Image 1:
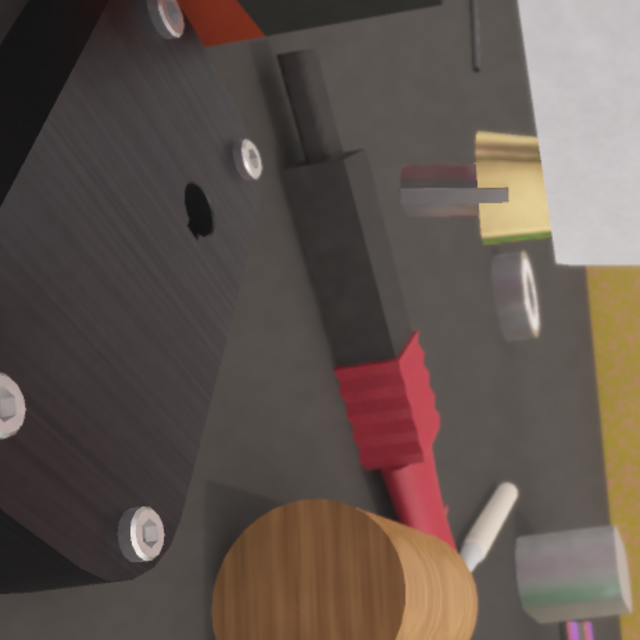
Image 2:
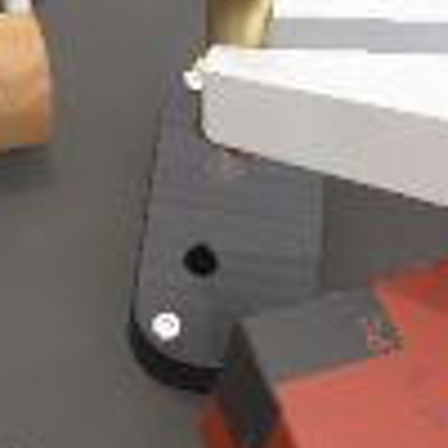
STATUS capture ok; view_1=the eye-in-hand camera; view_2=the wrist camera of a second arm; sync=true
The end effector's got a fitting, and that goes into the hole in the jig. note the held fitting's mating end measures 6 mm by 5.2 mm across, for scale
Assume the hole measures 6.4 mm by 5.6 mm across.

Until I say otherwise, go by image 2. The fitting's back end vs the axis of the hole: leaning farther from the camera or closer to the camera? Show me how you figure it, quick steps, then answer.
If it were straight, the fitting would be seen about 37° from end-on
It's seen about 41° from end-on
Its back end leans 41 - 37 = 4° farther from the camera, so its tip points closer to the camera
Answer: Farther
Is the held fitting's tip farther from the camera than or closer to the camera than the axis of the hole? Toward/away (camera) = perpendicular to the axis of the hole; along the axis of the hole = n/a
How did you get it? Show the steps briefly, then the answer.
Image 2: tip at (225, 170), hole at (201, 261)
Image 1: tip at (406, 190), hole at (200, 209)
Let g be the gap along the axis, d the offset away from image 2's camera, and s the offset to the right in image 2
s ≈ -0.4 mm
In image 2 it looks 14.5 mm out along the axis: 0.56 g + 0.83 d = 14.5
In image 1 it looks 19.5 mm out along the axis: 0.9 g - 0.39 d - 0.21 s = 19.5
Solving: g = 22.6 mm, d = 2.3 mm
Answer: Farther
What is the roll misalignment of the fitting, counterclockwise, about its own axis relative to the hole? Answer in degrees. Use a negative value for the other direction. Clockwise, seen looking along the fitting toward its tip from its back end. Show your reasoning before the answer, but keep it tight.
Across its tip, its midline runs from (211, 162) to (239, 177)
Matched to the hole, that would run from (208, 168) to (242, 171)
So it's rolled about 28° clockwise
Answer: -28
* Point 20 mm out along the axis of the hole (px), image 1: (383, 179)
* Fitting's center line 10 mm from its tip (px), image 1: (504, 189)
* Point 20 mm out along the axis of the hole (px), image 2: (221, 191)
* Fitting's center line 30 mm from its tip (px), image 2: (236, 31)
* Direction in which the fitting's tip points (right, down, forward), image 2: [0.05, 0.72, 0.69]
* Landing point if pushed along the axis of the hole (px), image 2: (202, 250)
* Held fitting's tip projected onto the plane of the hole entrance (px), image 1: (195, 224)
